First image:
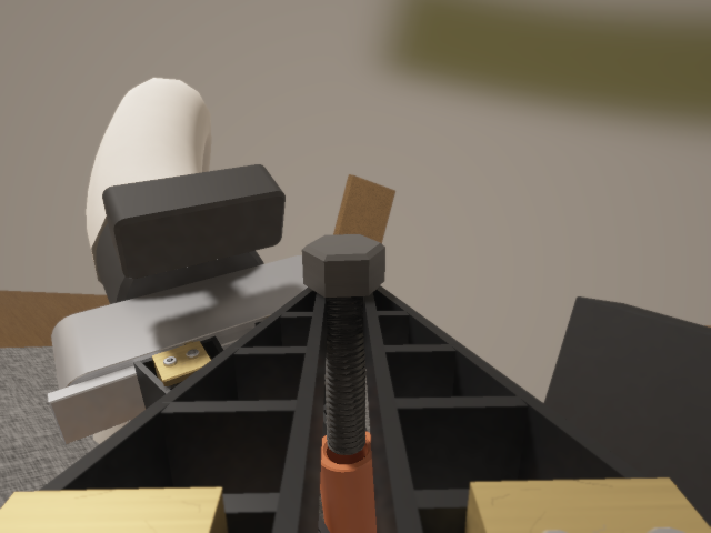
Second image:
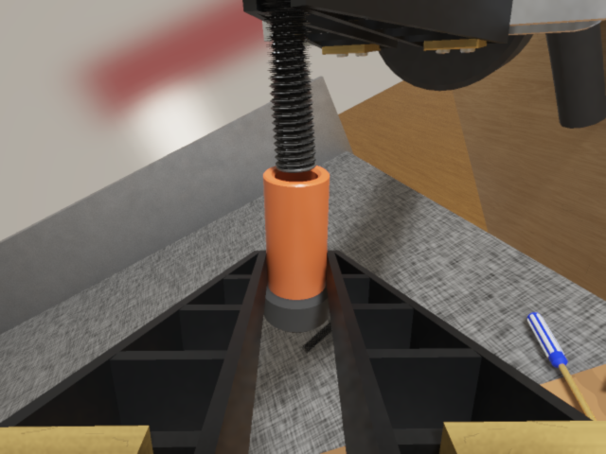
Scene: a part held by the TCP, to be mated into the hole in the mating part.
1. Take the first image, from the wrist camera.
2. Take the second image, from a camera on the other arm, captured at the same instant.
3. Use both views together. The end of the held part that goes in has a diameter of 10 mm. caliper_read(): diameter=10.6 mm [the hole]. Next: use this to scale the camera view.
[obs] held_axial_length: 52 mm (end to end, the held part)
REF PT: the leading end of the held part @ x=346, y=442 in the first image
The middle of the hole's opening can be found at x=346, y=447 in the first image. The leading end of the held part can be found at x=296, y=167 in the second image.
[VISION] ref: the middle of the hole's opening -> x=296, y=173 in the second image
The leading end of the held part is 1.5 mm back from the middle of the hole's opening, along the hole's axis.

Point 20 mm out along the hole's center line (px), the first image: x=339, y=379
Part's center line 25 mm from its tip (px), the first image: x=345, y=355
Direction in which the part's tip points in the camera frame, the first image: [0.00, 0.94, 0.35]
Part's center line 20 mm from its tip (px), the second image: x=290, y=78
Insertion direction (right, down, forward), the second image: [0.00, 0.89, 0.45]
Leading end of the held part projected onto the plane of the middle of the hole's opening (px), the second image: x=296, y=173
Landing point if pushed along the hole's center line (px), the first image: x=346, y=447

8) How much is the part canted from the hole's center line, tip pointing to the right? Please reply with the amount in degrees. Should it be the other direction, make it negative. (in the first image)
-4

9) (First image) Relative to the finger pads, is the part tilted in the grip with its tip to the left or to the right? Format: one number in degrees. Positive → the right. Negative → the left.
0
